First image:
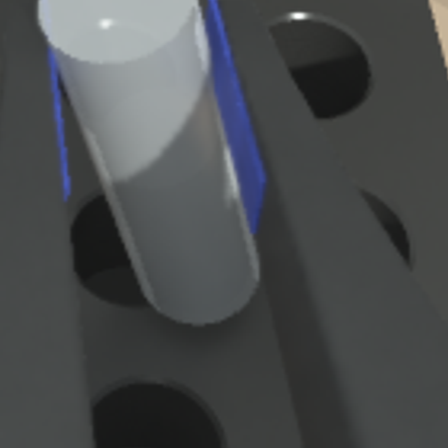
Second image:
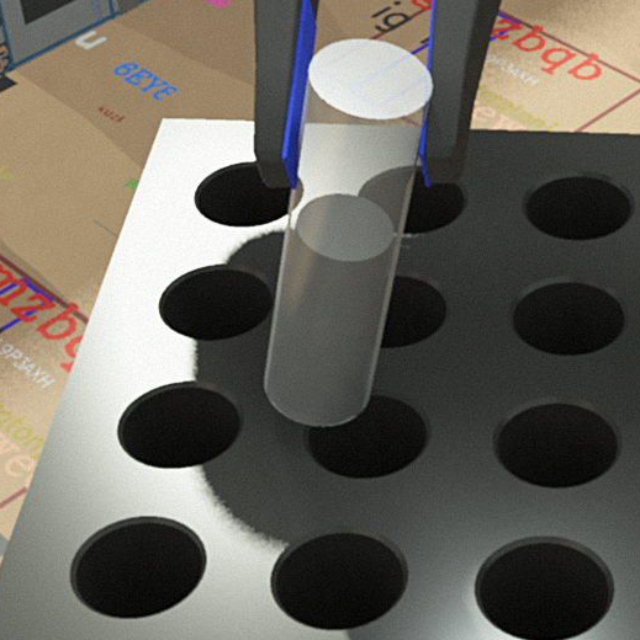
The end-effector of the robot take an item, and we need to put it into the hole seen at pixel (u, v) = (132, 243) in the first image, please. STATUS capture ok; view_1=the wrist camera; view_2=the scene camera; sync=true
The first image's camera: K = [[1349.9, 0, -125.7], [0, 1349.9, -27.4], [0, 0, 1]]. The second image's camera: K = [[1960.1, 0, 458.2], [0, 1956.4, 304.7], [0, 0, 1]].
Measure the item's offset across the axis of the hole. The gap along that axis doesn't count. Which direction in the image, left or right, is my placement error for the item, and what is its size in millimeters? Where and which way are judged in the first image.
Right, 11.2 mm
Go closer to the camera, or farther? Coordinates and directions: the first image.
Farther.
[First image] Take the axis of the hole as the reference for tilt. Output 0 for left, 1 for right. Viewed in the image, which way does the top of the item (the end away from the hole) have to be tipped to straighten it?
1
